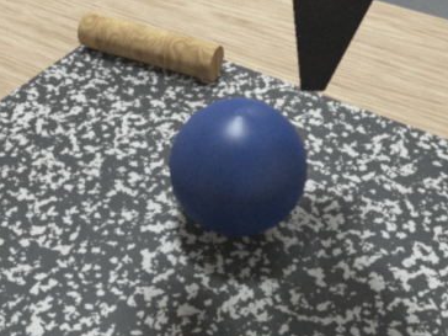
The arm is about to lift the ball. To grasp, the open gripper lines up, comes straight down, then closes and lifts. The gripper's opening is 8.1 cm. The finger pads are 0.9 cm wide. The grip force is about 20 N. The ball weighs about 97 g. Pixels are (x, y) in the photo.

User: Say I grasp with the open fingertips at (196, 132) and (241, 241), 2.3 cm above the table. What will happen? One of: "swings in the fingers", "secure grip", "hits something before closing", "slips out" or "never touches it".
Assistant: secure grip
